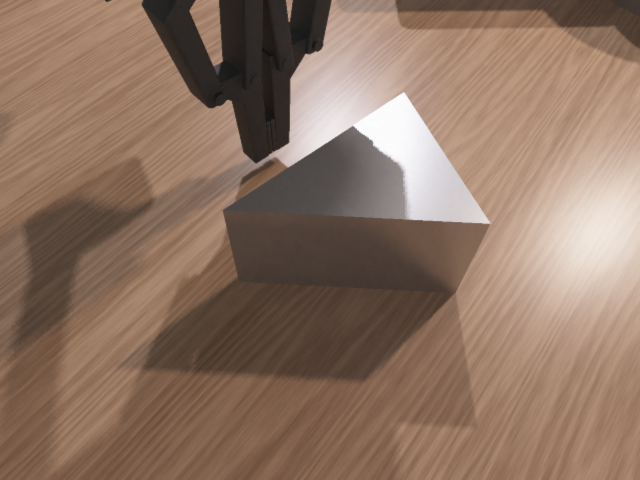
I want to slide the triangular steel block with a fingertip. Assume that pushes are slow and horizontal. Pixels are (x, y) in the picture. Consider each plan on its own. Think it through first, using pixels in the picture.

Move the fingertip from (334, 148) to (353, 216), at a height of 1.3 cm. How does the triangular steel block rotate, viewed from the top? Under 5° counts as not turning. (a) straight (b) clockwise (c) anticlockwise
Center of mass: (367, 211)
Looking along the push, its line passes 0.3 cm right of the center of mass.
That leaves almost no lever to turn it.
Answer: a

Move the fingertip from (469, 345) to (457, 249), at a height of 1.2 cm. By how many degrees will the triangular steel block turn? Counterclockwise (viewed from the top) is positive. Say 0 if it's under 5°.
Center of mass: (367, 211)
Looking along the push, its line passes 3.4 cm right of the center of mass.
Pushing on the right turns it counterclockwise.
Answer: 23

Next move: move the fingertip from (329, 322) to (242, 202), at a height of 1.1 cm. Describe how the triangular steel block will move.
Center of mass: (367, 211)
Looking along the push, its line passes 3.2 cm left of the center of mass.
Pushing on the left turns it clockwise.
Answer: It slides, and turns clockwise by about 45° (seen from above).

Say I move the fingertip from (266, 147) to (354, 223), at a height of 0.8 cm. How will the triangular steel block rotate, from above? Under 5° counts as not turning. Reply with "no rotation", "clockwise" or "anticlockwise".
Center of mass: (367, 211)
Looking along the push, its line passes 0.1 cm left of the center of mass.
That leaves almost no lever to turn it.
Answer: no rotation

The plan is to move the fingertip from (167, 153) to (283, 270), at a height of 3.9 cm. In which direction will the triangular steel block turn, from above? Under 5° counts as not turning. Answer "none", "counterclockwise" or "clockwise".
Center of mass: (367, 211)
Looking along the push, its line passes 4.4 cm right of the center of mass.
Pushing on the right turns it counterclockwise.
Answer: counterclockwise

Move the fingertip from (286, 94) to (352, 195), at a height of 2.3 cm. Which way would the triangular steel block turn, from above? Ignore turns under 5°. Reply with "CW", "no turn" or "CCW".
Center of mass: (367, 211)
Looking along the push, its line passes 0.2 cm right of the center of mass.
That leaves almost no lever to turn it.
Answer: no turn
